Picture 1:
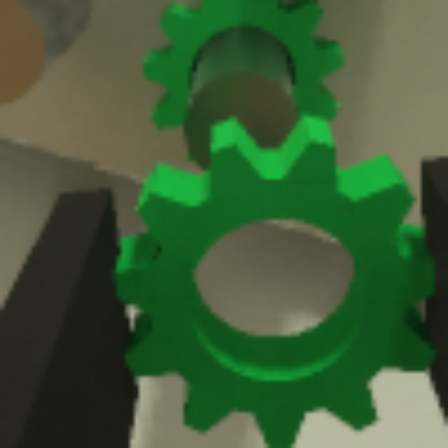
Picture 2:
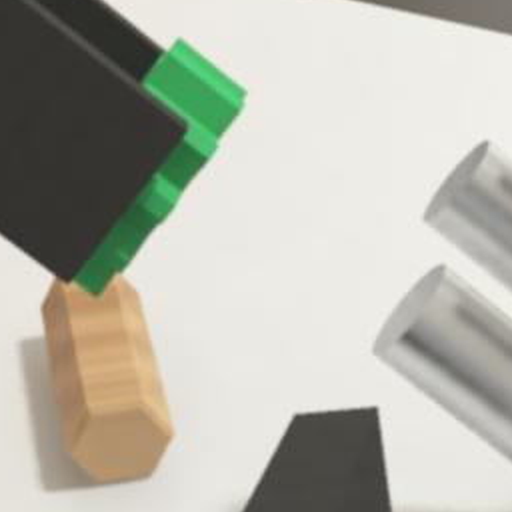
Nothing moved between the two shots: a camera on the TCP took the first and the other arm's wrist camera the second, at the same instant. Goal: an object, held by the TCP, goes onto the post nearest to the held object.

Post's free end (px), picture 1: (241, 128)
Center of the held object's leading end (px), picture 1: (273, 263)
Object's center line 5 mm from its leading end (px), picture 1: (274, 283)
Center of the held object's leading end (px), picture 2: (170, 195)
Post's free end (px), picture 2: (408, 309)
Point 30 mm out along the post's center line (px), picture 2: (196, 141)
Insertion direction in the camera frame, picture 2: [0.77, 0.58, 0.27]
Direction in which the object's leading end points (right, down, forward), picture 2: [0.77, 0.58, 0.28]
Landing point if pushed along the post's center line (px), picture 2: (375, 356)
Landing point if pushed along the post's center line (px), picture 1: (267, 178)
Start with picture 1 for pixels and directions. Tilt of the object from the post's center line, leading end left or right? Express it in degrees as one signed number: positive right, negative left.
-0.5
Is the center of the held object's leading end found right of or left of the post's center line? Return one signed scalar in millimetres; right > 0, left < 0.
3.2
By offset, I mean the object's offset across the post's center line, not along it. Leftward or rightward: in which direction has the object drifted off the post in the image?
Rightward
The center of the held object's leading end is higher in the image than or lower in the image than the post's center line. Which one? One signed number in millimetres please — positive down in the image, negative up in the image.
5.7
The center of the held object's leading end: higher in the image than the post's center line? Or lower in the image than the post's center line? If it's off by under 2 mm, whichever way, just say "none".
Lower
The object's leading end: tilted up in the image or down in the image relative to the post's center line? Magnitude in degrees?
0.0°
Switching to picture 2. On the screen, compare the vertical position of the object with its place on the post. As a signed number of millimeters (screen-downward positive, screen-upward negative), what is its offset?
+6.4 mm
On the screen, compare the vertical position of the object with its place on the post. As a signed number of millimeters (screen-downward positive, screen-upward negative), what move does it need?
-6.4 mm
